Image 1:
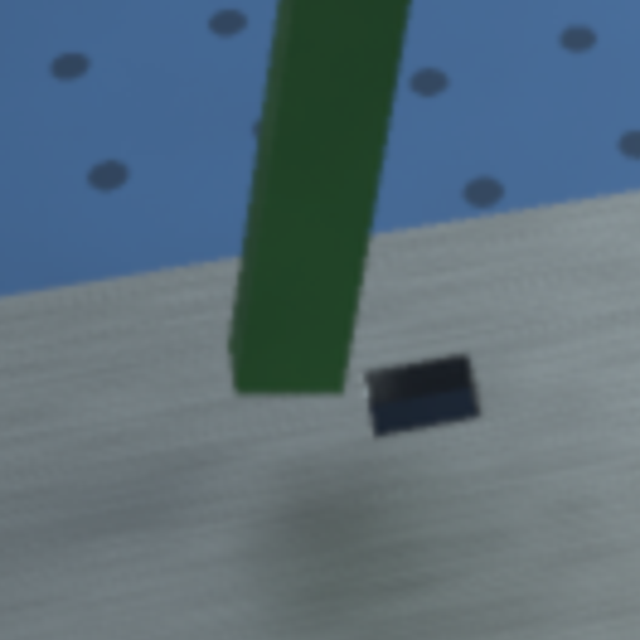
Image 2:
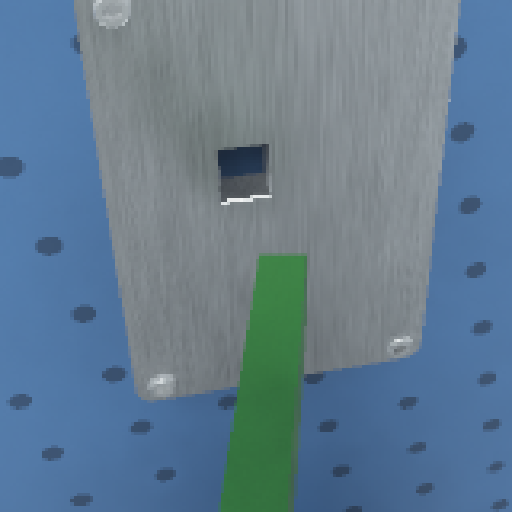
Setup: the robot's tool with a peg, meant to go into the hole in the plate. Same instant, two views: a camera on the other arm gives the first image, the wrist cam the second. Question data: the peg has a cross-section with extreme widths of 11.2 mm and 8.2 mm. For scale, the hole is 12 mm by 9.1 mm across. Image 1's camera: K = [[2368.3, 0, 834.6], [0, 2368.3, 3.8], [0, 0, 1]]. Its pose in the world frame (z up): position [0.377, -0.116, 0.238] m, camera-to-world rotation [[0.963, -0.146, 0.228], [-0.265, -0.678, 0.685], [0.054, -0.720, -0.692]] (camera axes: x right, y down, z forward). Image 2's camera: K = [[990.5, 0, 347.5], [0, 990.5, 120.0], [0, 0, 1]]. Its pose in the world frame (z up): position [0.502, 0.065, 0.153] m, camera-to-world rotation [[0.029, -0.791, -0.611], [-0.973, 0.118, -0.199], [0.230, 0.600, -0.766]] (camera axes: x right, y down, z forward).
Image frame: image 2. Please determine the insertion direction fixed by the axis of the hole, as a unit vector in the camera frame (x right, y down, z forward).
[-0.23, -0.60, 0.77]
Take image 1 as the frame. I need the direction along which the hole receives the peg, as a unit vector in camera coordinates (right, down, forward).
[-0.05, 0.72, 0.69]
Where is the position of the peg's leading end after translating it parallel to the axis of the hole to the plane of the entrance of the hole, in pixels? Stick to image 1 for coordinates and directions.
[297, 449]
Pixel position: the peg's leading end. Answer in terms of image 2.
[283, 280]
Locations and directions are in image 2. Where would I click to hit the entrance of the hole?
[244, 174]
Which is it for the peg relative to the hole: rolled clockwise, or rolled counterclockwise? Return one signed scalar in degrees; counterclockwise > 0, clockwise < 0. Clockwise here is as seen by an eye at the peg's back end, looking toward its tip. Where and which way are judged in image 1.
0
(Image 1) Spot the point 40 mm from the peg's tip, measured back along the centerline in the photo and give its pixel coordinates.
[336, 48]
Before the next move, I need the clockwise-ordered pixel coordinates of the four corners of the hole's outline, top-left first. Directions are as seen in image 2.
[217, 151], [269, 144], [270, 195], [220, 202]
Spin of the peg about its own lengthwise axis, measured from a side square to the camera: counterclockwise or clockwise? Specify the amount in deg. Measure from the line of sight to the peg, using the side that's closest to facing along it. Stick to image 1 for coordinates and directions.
Counterclockwise, 12°
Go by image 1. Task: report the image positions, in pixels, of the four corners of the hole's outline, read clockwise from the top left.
[362, 371], [468, 352], [481, 415], [373, 436]
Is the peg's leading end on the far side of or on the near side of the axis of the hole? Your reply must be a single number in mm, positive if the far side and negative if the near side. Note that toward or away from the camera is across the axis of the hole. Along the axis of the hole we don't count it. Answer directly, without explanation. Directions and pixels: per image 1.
-5
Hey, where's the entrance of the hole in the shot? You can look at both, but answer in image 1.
[421, 393]
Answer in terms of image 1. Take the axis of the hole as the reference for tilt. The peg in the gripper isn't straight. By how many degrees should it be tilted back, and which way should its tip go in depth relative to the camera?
14°, tip away from the camera
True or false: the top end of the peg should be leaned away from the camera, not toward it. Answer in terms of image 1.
False
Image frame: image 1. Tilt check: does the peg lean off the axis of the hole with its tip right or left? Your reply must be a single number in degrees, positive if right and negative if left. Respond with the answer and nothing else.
-14
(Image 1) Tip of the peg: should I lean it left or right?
Right.
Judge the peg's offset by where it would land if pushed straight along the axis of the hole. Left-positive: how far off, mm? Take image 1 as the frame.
14 mm
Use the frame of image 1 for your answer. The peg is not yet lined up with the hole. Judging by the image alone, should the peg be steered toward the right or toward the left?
Toward the right
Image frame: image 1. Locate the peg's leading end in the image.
[284, 375]
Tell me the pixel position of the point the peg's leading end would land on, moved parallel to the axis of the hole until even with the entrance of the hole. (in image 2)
[270, 228]
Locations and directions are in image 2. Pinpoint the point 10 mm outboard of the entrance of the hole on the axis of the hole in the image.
[253, 211]
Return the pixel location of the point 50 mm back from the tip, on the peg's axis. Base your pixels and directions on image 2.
[261, 489]
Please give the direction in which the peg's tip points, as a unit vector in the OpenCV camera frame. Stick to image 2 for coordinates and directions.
[0.00, -0.40, 0.92]
